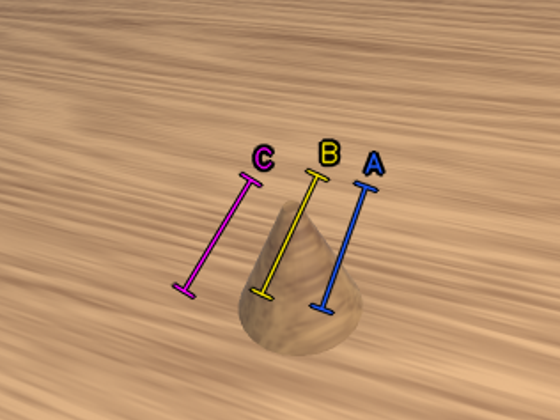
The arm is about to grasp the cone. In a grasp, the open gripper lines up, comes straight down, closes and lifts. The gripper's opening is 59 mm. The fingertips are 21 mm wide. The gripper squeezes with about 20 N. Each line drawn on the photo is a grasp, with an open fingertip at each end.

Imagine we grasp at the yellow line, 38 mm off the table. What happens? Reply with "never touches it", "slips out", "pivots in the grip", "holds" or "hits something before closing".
holds
